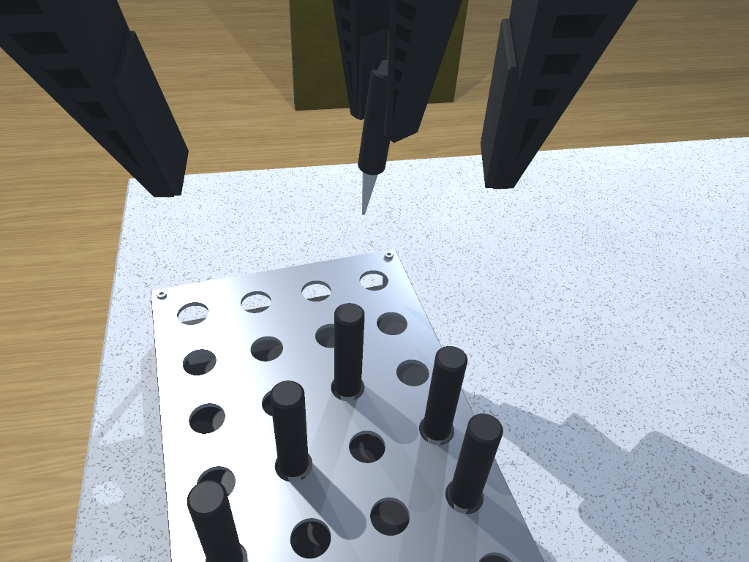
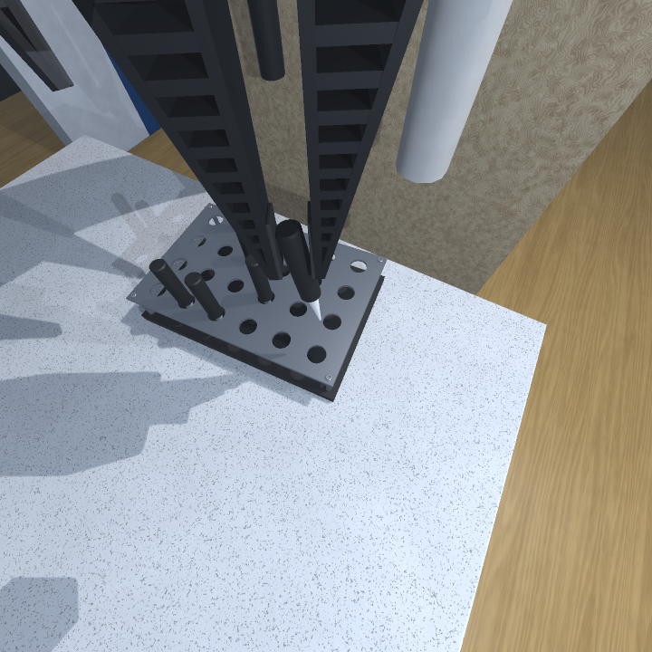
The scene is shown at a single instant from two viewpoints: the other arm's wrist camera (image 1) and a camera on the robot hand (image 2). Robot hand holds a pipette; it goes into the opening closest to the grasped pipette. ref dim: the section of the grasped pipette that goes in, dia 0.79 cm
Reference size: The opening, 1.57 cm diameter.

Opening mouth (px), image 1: (373, 280)
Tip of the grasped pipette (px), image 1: (363, 213)
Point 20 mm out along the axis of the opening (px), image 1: (375, 253)
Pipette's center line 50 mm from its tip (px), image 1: (376, 133)
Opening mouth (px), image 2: (316, 354)
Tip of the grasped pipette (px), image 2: (320, 319)
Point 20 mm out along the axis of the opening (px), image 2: (315, 344)
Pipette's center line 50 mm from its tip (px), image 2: (303, 273)
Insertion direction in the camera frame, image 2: [0.03, 0.47, 0.88]
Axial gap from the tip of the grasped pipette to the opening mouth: 46.9 mm
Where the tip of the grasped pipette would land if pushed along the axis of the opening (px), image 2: (321, 346)
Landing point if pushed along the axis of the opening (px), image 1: (360, 281)
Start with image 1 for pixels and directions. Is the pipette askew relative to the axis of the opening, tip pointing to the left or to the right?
Left
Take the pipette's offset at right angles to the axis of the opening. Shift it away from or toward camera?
Away
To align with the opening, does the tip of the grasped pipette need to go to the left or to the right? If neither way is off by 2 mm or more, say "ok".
Right
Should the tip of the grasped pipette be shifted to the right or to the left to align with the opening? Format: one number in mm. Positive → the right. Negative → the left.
+7.1
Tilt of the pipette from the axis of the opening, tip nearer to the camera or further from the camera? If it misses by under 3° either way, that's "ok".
Further
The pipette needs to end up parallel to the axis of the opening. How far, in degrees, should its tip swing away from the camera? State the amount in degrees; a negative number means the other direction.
-7.0
